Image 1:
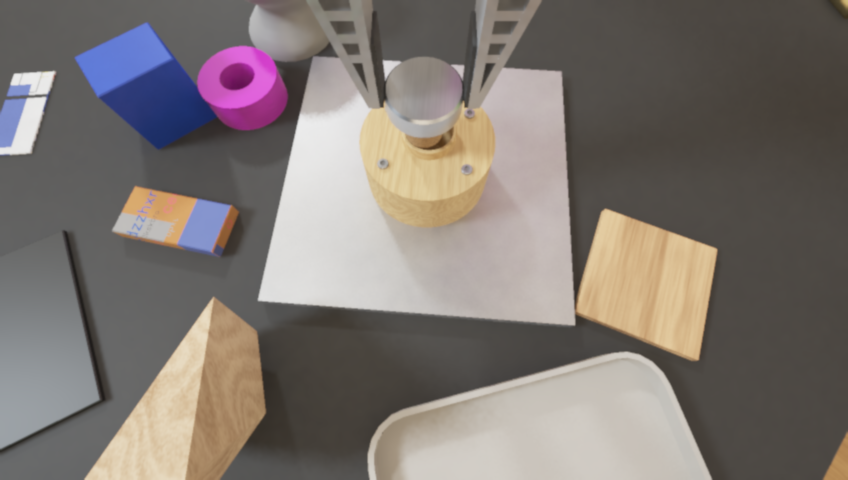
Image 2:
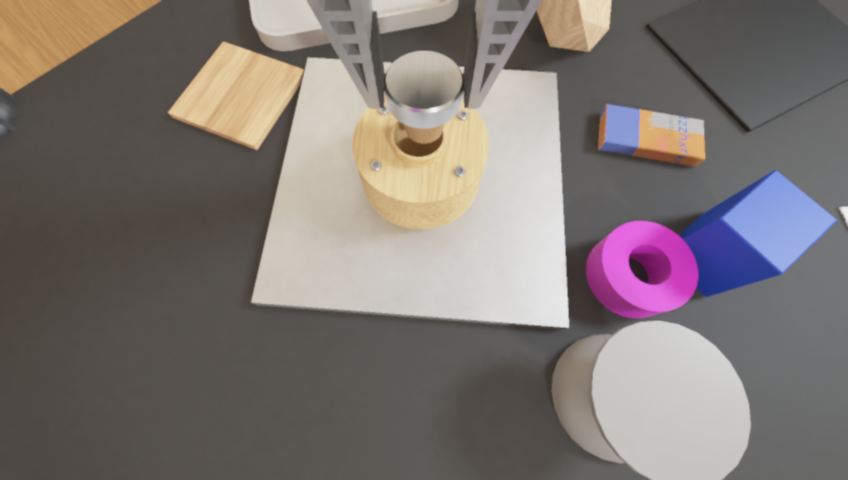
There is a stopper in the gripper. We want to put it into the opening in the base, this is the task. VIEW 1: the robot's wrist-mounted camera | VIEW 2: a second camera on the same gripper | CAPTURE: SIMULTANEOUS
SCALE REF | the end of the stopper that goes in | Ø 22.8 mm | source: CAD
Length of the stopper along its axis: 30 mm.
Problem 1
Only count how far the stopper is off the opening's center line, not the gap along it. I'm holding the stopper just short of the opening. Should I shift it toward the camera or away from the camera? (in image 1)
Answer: I should shift it away from the camera.
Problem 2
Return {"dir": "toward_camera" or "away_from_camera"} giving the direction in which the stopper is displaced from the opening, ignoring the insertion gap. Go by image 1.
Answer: {"dir": "toward_camera"}
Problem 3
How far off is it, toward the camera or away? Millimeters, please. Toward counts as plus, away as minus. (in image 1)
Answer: +2.7 mm
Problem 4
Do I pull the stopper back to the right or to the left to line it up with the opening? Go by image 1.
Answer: right
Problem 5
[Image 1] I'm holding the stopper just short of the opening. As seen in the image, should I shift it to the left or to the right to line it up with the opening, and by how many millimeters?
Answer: To the right, 2.5 mm
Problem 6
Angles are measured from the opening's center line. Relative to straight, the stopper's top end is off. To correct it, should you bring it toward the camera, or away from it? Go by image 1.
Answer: away
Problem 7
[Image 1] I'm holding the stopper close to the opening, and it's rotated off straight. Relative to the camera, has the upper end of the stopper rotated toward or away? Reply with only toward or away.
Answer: toward
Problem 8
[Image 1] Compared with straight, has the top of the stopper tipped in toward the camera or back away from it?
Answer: It has tipped 2 degrees in toward the camera.
